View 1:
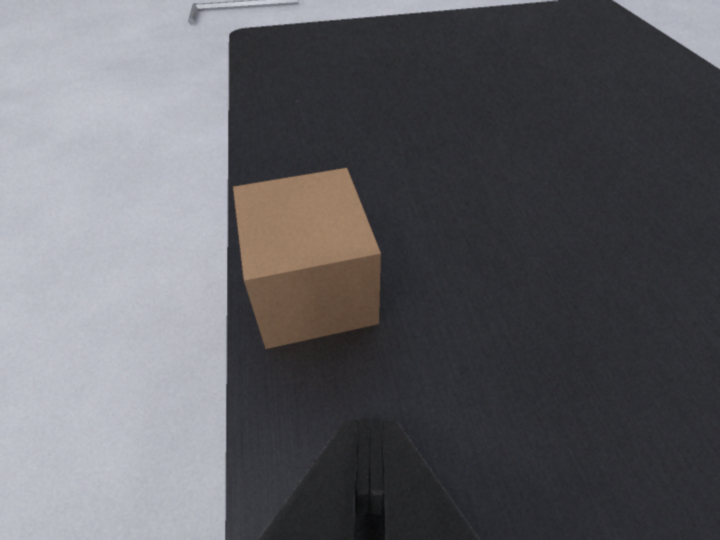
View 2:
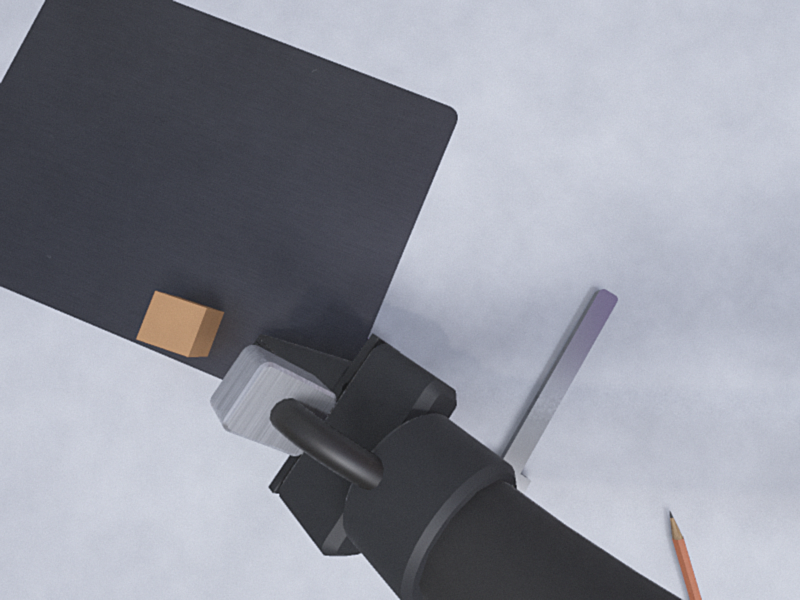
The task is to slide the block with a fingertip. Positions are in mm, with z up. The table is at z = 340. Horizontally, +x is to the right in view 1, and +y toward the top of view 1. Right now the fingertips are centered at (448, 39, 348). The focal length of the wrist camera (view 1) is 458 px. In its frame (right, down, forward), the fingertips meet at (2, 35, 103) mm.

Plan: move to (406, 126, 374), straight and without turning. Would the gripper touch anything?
Yes.

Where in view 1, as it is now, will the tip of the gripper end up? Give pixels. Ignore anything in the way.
(228, 117)

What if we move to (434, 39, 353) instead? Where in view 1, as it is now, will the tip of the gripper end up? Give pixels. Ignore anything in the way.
(307, 418)
